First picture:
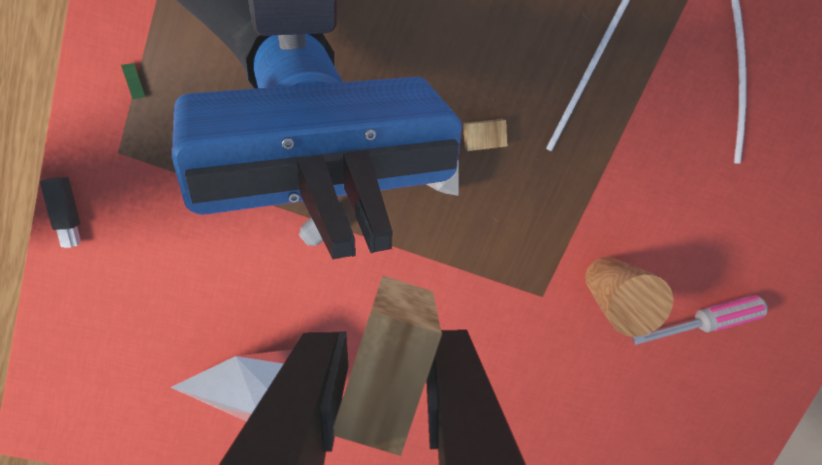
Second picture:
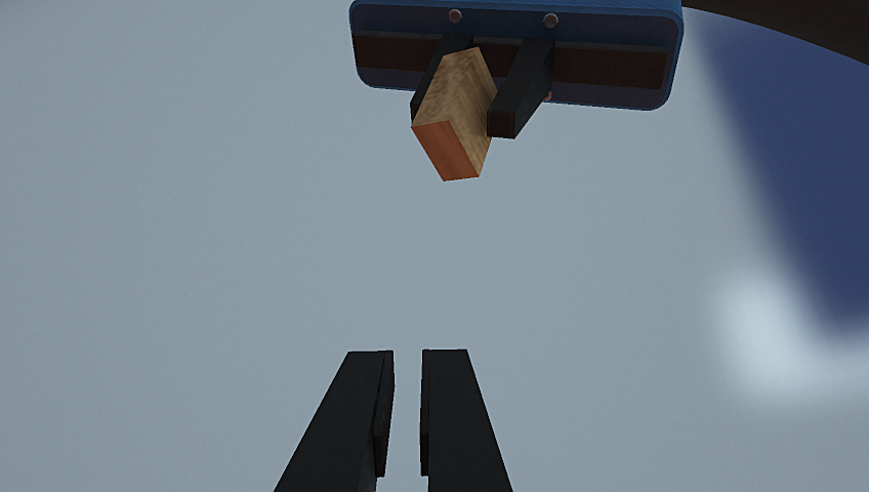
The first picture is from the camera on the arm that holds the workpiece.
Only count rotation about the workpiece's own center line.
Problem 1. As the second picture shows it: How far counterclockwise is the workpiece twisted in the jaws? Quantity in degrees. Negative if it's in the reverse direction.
19
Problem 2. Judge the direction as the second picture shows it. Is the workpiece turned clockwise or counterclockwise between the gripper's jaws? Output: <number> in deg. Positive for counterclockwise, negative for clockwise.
19
